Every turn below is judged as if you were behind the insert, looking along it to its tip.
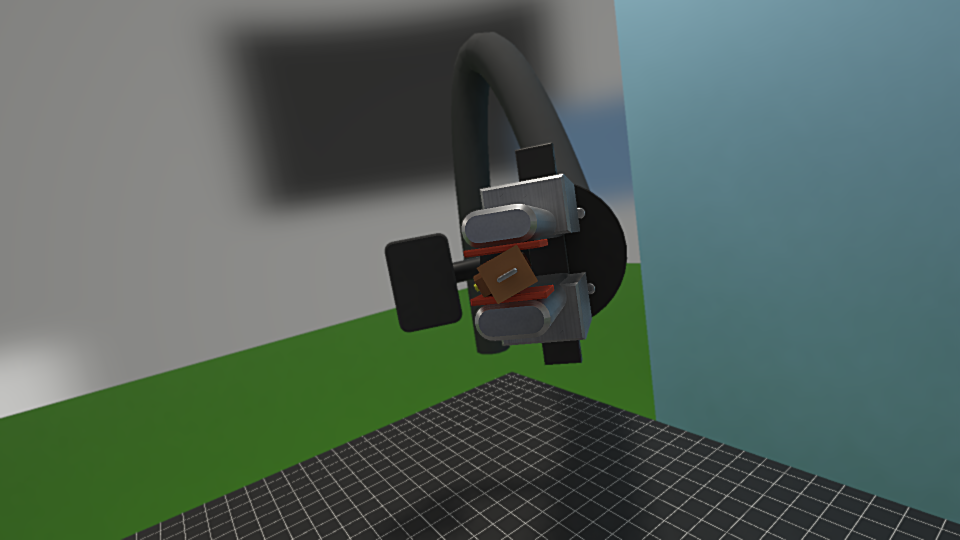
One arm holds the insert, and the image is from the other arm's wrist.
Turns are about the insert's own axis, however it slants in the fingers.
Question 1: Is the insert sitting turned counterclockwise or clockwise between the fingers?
Clockwise
